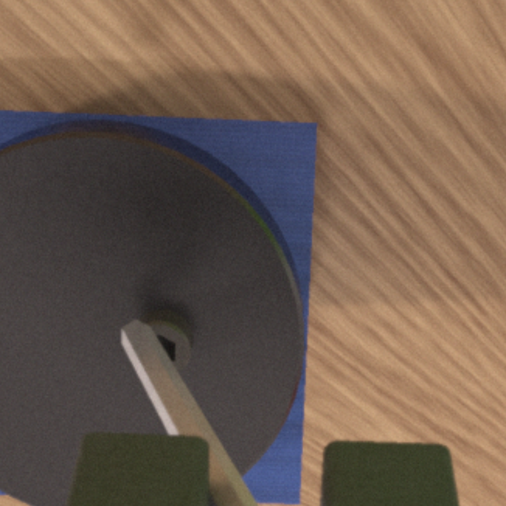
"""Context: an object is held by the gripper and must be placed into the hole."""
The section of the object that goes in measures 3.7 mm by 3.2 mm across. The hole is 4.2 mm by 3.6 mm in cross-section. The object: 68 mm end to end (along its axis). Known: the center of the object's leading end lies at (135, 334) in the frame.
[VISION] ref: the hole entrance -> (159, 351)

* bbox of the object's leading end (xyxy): [121, 319, 149, 349]
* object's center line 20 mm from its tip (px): (170, 396)
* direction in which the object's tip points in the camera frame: [-0.29, -0.44, 0.85]
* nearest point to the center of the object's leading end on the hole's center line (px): (157, 356)
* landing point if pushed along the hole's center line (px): (137, 329)
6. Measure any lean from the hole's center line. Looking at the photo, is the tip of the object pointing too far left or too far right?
It's pointing too far left.
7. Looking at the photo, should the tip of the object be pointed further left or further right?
It should be pointed further right.
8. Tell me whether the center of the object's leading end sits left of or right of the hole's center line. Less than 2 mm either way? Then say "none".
left
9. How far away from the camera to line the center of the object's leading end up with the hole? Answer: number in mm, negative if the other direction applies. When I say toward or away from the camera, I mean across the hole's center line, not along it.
1.8
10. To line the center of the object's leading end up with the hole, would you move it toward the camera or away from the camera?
away
